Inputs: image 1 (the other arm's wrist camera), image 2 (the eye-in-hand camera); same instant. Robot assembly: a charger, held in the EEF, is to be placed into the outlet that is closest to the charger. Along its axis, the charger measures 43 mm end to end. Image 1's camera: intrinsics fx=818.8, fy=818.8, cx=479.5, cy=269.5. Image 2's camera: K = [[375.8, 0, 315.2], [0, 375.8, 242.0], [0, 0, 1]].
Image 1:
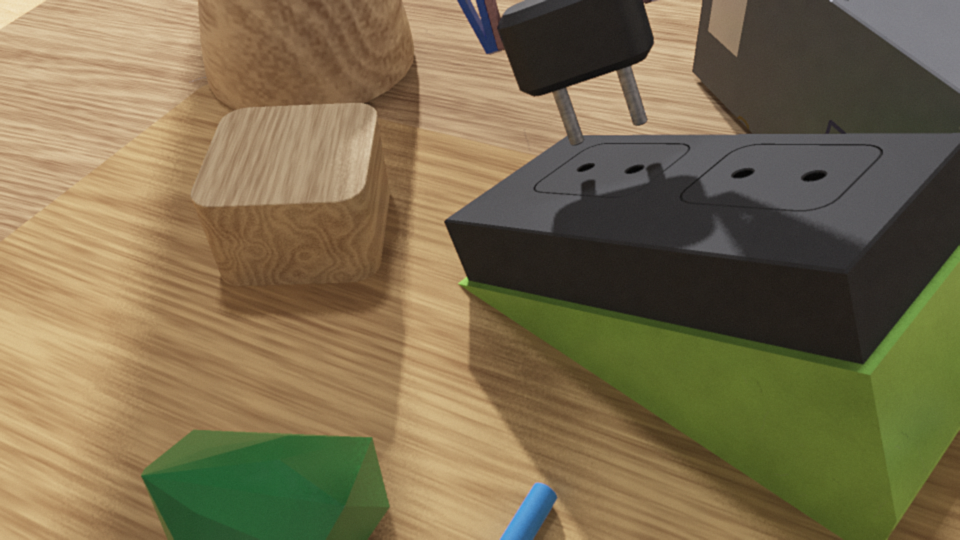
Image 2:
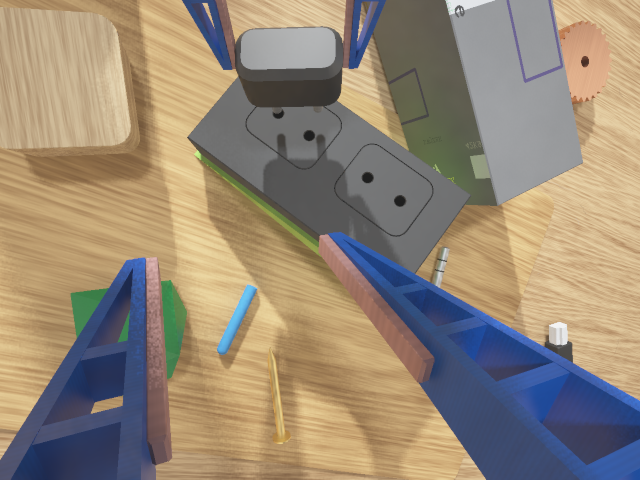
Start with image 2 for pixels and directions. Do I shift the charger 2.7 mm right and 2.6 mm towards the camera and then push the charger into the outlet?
Not yet. That move goes the wrong way. Twist the charger 37° clockwise, as seen from its tail end. Shift the charger 2.7 mm left and 2.6 mm towards the camera. Then slide it straight in.
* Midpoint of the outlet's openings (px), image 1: [609, 168]
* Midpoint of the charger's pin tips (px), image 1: [608, 133]
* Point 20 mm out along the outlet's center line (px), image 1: [589, 105]
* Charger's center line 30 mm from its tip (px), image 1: [576, 34]
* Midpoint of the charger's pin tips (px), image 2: [297, 109]
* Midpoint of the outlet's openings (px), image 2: [293, 124]
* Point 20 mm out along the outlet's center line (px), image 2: [290, 103]
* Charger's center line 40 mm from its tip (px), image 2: [288, 53]
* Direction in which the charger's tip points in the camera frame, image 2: [0.03, 0.16, 0.99]
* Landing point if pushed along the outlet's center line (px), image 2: [298, 118]
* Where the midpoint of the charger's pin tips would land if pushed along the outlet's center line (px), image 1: [617, 162]
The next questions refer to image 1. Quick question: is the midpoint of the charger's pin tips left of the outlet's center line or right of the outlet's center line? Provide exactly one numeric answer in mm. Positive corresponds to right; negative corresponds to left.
2.8
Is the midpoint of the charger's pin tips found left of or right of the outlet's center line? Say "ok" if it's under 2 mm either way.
Right
